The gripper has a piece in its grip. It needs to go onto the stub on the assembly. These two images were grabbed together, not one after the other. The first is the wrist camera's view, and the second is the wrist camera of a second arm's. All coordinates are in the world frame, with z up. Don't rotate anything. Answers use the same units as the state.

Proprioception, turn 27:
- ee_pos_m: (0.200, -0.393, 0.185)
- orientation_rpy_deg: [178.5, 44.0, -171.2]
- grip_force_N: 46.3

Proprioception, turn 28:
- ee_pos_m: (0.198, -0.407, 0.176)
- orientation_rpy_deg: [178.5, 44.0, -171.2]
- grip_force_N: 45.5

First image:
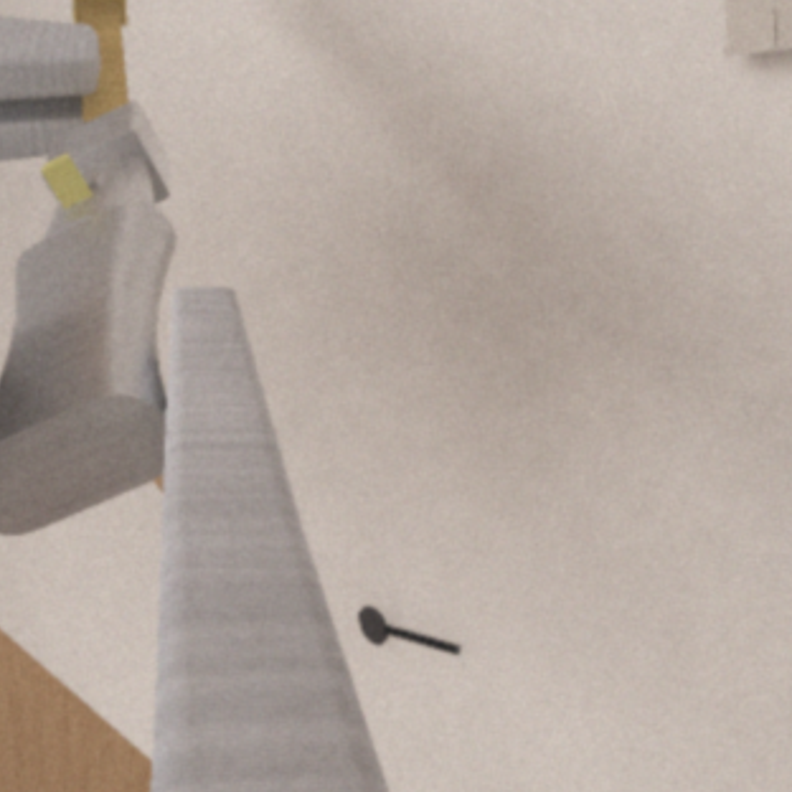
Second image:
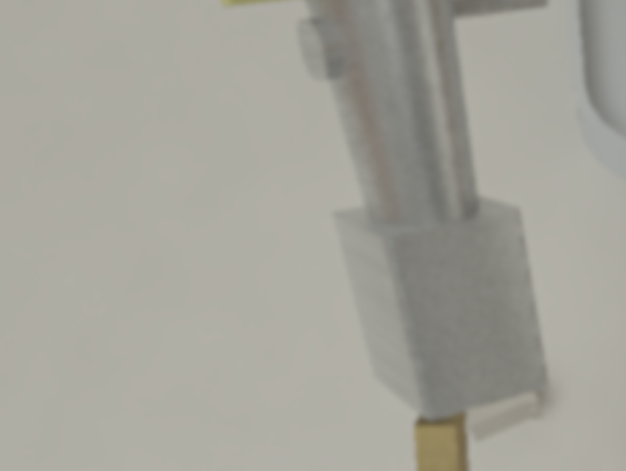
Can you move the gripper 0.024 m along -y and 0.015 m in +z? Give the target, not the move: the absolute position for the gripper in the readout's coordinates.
(0.198, -0.431, 0.191)

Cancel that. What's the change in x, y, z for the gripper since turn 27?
(-0.002, -0.014, -0.009)
